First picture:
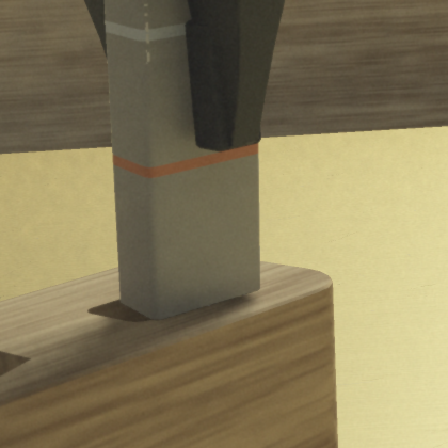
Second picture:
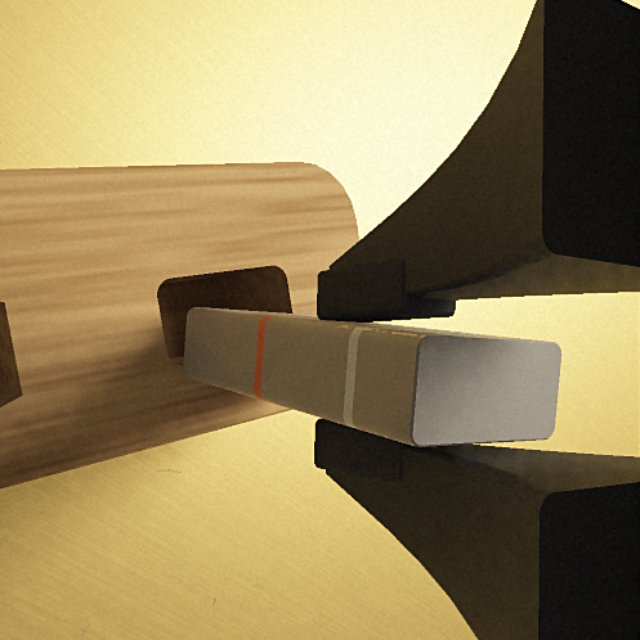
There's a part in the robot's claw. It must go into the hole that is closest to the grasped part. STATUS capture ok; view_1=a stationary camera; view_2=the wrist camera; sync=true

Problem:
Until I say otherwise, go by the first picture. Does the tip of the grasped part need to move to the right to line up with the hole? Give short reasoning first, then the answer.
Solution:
Tip at (190, 295), hole at (161, 300)
Gap along the axis ≈ 1.2 mm
Pushed straight in, it lands at (191, 303)
Its miss has a component of 29.3 px to the right
Scale that way ≈ 6.66 px/mm
Offset = 29.3 / 6.66 = 4.4 mm
Final answer: No
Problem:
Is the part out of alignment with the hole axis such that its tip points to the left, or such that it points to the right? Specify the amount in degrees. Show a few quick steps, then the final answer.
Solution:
Tip at (190, 295)
30 mm back along its center line: (184, 98)
If it were straight, that would be at (178, 93)
The difference has a component of 5.2 px to the right
At about 7.03 px/mm, that's 5.2 / 7.03 = 0.7 mm
Its rear end leans asin(0.7 / 30) = 1° that way, so its tip points to the left
Final answer: 1° left
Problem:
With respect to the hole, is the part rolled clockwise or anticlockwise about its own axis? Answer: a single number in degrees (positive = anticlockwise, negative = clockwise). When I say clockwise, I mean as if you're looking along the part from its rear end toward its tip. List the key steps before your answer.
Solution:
Across its tip, its midline runs from (135, 311) to (243, 280)
Matched to the hole, that would run from (144, 315) to (234, 276)
So it's rolled about 12° clockwise
Final answer: -12
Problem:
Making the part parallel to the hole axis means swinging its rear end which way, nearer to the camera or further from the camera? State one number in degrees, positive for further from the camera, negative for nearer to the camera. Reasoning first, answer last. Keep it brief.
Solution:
If it were straight, the part would be seen about 75° from end-on
It's seen about 68° from end-on
Its rear end leans 75 - 68 = 7° nearer to the camera, so its tip points further from the camera
Final answer: 7
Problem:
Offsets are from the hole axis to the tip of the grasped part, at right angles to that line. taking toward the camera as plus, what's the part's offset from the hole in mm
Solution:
+2.7 mm
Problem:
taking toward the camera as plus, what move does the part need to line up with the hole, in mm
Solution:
-2.7 mm
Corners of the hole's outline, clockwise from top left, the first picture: (80, 311), (182, 279), (240, 289), (139, 323)
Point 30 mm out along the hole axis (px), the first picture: (148, 101)
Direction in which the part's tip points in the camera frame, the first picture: [0.03, 0.92, 0.39]
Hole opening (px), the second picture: (230, 313)
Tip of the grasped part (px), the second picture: (246, 344)
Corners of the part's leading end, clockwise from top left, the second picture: (186, 306), (305, 314), (300, 379), (182, 378)
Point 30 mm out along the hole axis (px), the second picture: (356, 298)
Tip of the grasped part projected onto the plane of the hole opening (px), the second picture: (242, 345)
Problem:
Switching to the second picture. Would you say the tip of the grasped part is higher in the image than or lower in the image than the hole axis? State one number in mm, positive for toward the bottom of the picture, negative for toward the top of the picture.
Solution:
4.9
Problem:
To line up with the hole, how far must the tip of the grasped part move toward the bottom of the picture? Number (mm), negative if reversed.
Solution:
-4.9
